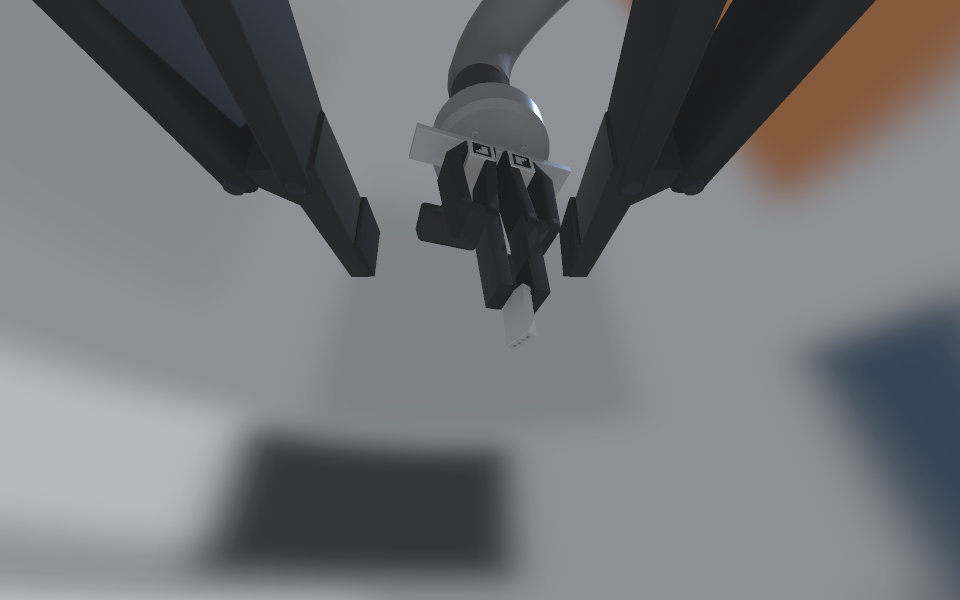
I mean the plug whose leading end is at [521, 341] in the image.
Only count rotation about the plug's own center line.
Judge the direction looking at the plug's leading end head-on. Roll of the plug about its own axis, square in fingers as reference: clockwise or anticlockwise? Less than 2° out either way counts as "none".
clockwise

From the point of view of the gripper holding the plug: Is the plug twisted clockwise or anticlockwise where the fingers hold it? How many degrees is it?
anticlockwise, 18.0°

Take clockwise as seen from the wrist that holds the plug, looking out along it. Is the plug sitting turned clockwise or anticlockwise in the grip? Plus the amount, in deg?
anticlockwise, 18.0°
